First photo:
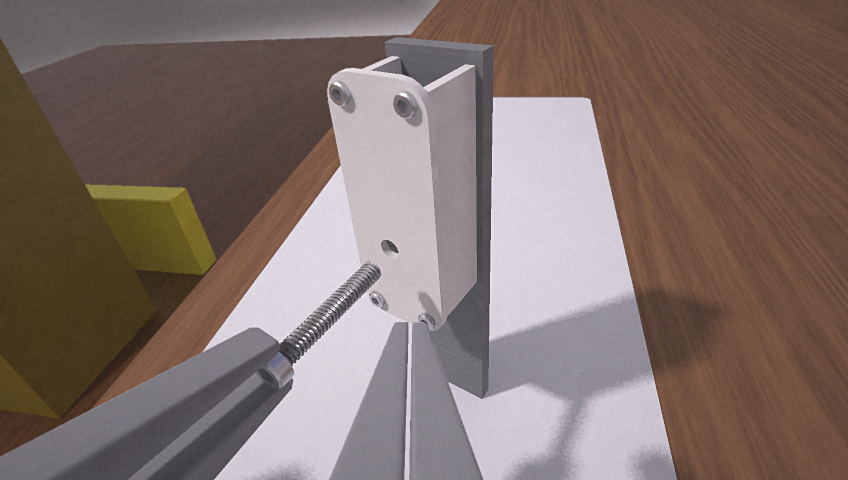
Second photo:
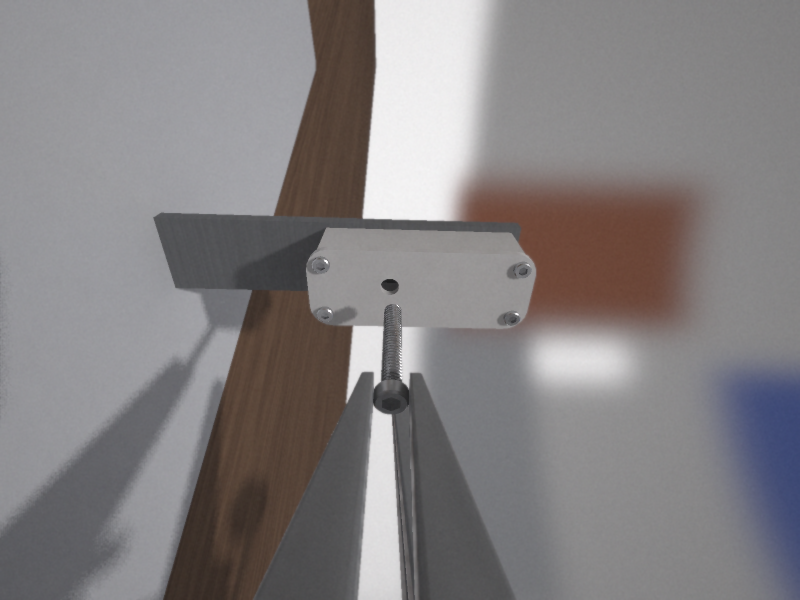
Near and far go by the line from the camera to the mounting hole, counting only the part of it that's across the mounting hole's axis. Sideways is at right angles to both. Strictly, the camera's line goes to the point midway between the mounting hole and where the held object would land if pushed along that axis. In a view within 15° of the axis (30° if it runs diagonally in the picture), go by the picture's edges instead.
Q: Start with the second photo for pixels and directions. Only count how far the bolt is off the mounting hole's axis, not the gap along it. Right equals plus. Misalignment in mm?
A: 1.3 mm

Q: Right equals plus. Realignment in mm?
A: -1.3 mm

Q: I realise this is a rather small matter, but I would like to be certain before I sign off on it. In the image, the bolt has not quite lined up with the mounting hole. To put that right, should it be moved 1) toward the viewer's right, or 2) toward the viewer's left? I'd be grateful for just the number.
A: 2

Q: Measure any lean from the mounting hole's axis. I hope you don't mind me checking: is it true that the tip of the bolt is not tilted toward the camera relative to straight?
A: No

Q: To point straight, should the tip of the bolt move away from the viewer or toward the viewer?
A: away

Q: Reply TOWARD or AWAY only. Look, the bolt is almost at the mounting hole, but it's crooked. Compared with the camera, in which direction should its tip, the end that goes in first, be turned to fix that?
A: AWAY

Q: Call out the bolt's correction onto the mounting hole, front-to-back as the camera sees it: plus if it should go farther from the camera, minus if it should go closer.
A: -2.9 mm

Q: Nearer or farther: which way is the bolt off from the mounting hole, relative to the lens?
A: Farther
